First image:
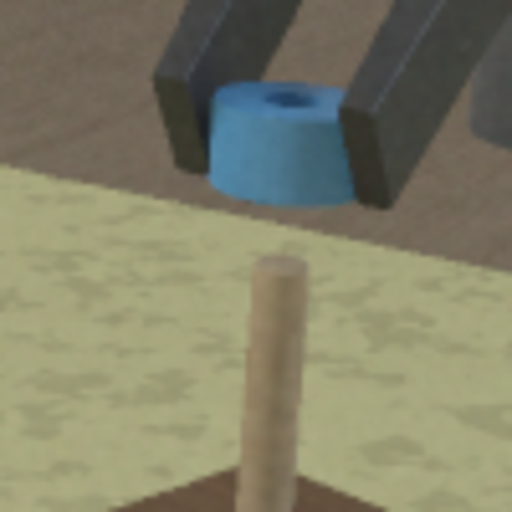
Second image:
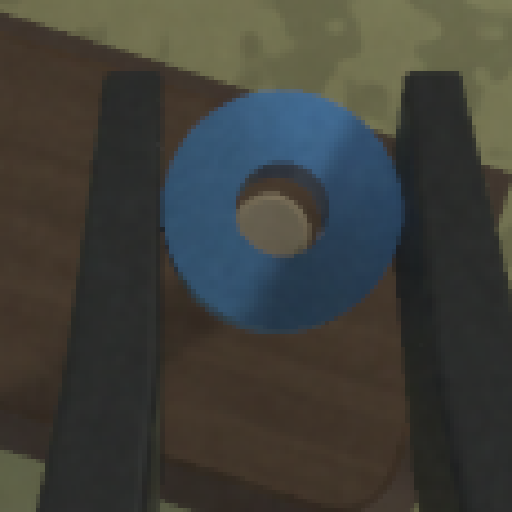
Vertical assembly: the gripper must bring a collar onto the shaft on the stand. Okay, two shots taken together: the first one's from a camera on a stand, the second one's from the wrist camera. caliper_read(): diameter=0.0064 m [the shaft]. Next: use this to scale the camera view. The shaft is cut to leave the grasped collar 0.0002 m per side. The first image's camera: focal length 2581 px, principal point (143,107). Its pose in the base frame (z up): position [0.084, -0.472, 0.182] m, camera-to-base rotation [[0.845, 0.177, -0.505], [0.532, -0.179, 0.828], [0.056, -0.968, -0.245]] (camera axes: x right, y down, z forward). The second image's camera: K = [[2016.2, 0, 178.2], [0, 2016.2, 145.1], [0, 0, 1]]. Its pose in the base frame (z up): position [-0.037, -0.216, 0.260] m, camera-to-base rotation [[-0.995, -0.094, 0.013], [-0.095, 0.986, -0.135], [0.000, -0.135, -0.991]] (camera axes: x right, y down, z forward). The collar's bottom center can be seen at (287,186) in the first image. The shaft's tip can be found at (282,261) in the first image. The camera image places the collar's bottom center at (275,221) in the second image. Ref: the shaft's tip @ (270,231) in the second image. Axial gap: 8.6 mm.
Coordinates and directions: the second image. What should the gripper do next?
It's lined up and straight, so guide it straight on.
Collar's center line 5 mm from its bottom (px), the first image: (290,141)
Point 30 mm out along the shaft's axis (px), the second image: (290,189)
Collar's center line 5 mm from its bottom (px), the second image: (279,215)
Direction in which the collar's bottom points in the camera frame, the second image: [0.00, 0.13, 0.99]
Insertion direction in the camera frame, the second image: [0.00, 0.14, 0.99]
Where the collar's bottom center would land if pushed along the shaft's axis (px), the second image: (270,232)
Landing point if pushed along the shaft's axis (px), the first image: (282,261)
